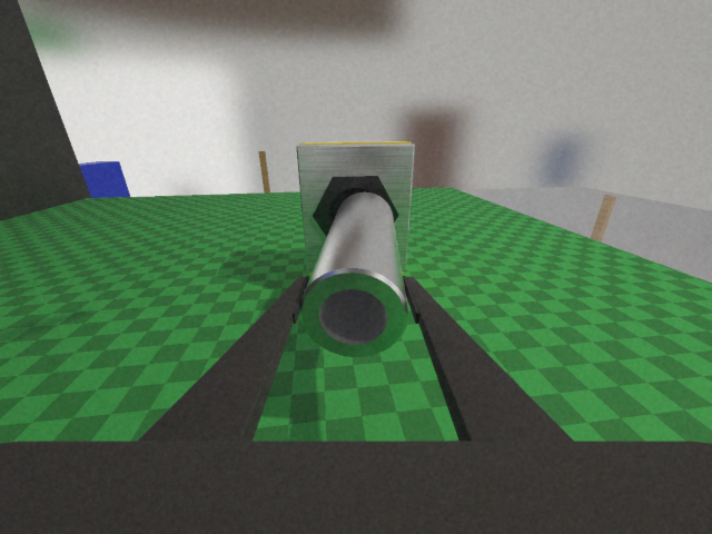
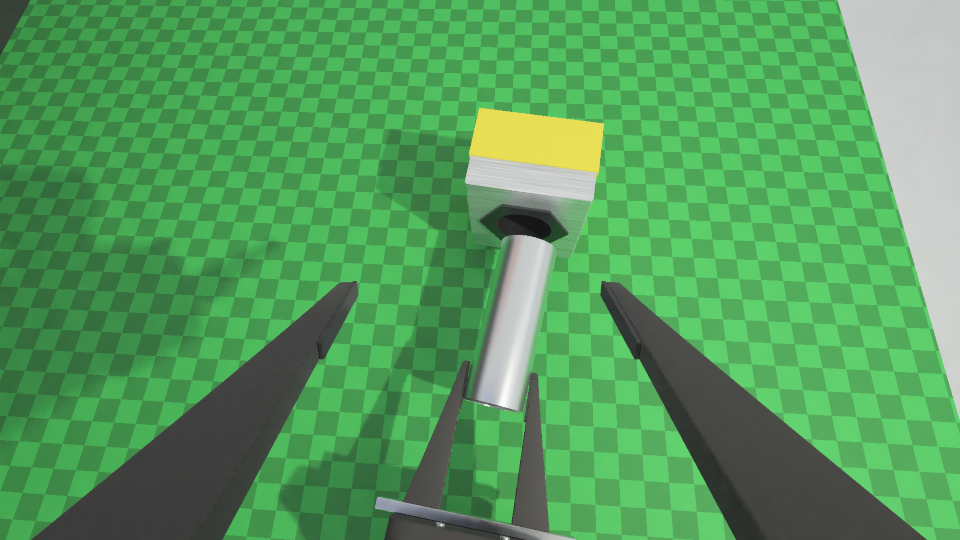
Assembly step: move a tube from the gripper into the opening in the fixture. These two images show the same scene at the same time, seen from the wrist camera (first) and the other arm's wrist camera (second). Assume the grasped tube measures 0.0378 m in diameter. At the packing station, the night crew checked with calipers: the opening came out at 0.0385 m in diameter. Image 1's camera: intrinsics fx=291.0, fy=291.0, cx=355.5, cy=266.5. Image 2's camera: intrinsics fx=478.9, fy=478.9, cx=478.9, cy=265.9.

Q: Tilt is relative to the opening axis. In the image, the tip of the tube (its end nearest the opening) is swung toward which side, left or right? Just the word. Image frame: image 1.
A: right
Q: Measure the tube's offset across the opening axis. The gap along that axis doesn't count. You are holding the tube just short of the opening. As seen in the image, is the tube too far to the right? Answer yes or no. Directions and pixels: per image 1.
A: Yes
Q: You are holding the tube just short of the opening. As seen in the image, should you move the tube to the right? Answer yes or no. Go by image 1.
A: No
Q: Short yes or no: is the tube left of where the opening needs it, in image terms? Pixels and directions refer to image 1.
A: No
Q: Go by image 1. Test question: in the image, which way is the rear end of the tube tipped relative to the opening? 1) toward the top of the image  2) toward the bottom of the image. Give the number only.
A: 2
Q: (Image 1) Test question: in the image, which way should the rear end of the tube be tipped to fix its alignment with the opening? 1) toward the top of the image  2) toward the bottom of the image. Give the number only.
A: 1
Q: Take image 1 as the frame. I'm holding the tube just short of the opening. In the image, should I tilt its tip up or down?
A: Down
